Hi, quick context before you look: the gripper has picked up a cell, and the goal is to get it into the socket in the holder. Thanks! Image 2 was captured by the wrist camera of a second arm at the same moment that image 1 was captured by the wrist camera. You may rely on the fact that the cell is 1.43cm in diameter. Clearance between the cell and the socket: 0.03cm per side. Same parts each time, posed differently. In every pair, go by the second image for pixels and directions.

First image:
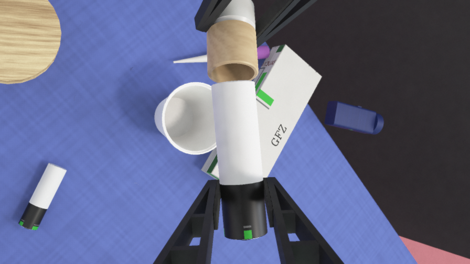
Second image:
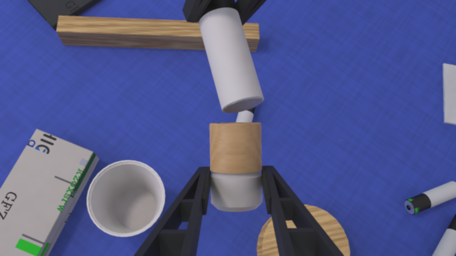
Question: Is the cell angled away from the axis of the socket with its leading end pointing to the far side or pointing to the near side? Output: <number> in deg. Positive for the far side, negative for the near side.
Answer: -15.1

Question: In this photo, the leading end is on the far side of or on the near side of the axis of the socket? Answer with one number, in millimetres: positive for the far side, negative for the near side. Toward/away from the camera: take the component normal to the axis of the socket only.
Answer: -3

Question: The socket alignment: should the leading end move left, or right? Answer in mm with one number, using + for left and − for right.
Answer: 3

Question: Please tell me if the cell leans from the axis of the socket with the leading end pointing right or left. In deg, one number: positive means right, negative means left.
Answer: 14.1

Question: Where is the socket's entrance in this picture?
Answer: (235, 122)

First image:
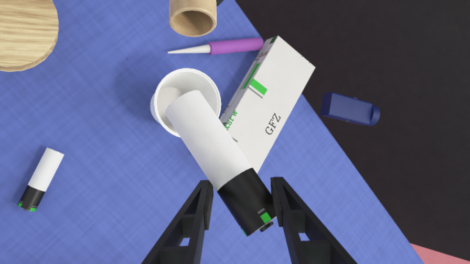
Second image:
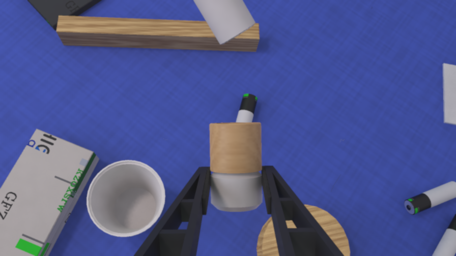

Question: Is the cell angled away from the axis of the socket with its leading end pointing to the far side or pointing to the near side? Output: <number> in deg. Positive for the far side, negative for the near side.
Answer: 13.3

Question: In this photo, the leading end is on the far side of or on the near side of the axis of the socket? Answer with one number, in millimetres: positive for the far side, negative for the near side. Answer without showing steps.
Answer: 5

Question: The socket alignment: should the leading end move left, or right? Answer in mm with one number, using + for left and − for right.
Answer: 2

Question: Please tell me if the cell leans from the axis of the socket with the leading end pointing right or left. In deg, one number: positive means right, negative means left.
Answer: 30.1

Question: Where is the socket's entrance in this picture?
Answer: (235, 122)
